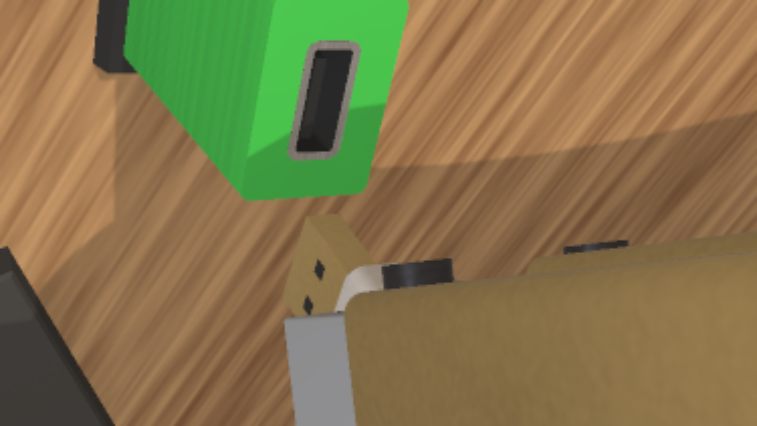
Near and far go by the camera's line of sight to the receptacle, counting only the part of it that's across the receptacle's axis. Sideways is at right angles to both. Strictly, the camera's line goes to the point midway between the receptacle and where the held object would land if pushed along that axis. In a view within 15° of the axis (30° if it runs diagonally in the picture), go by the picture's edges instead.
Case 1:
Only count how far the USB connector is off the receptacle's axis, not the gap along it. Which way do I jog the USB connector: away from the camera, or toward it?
toward

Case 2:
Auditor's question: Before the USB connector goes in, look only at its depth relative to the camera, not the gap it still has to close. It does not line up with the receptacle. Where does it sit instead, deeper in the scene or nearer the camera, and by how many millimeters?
Deeper in the scene, 11 mm

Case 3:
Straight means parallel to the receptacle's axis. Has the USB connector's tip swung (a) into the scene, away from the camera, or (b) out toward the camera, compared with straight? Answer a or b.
b

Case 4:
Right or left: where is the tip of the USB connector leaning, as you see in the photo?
right

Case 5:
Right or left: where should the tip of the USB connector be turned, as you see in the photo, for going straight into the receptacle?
left

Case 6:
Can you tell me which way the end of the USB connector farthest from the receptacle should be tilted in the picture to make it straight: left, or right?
Right

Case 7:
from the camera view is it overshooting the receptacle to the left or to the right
to the left
